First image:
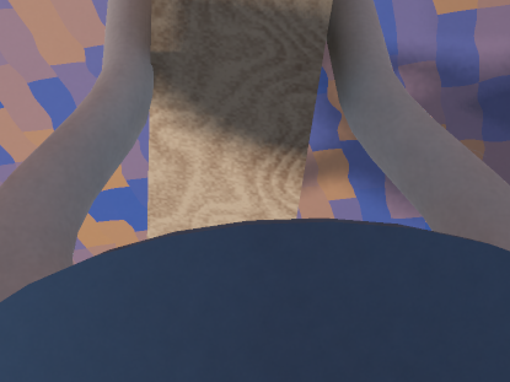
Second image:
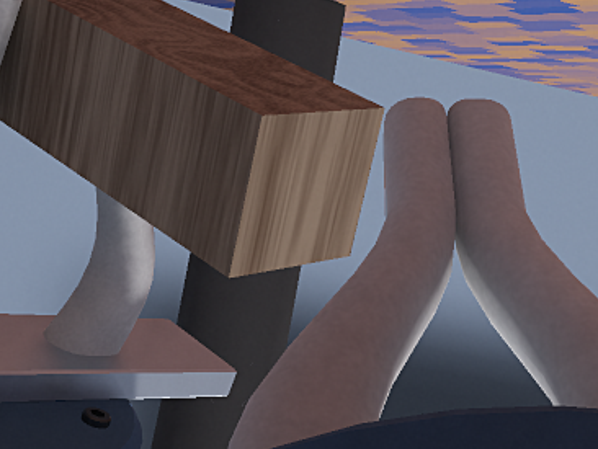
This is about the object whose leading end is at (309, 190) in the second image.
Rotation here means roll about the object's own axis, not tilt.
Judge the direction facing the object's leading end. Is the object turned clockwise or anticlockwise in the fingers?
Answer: anticlockwise
